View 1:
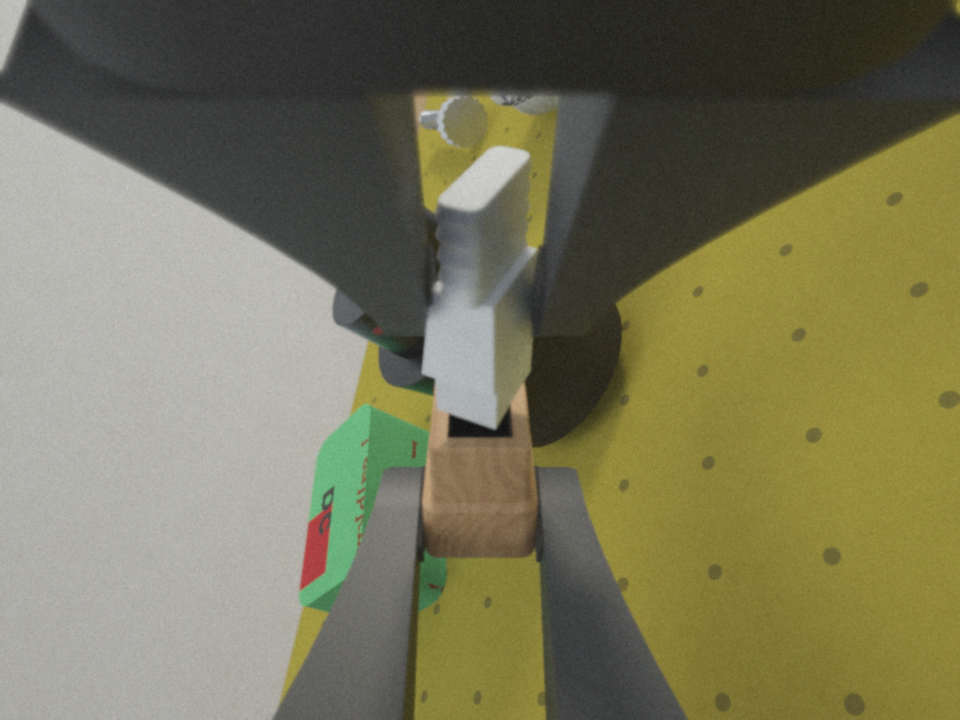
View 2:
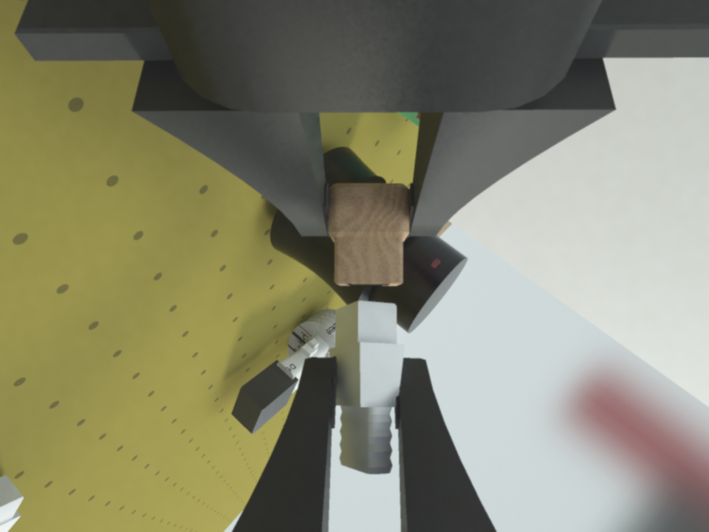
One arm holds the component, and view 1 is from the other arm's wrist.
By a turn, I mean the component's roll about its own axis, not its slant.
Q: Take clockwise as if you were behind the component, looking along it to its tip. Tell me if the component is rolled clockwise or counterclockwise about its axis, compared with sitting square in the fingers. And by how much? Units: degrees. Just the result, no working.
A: 25.0° clockwise
